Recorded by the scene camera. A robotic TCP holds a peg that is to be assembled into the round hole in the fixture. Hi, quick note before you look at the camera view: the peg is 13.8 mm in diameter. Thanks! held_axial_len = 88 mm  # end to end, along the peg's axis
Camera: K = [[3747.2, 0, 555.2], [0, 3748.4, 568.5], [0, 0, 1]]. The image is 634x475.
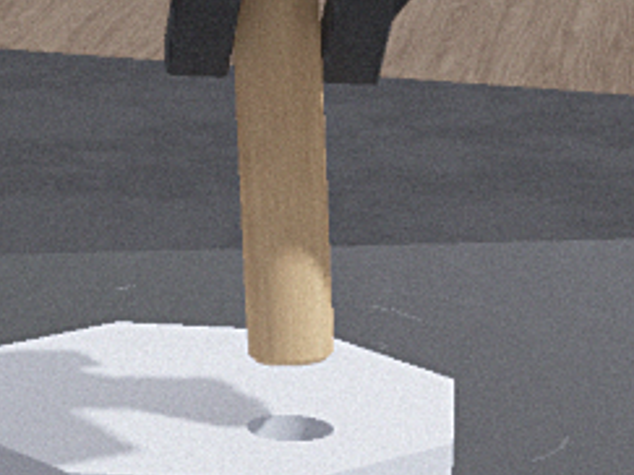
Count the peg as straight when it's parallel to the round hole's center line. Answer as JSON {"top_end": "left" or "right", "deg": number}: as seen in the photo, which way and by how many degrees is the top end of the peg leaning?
{"top_end": "left", "deg": 5}

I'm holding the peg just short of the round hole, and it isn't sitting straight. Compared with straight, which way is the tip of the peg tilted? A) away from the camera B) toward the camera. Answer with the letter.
B

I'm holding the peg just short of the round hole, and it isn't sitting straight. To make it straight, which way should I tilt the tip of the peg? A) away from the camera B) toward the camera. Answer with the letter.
A

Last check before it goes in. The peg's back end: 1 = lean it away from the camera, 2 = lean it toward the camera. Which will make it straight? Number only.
2
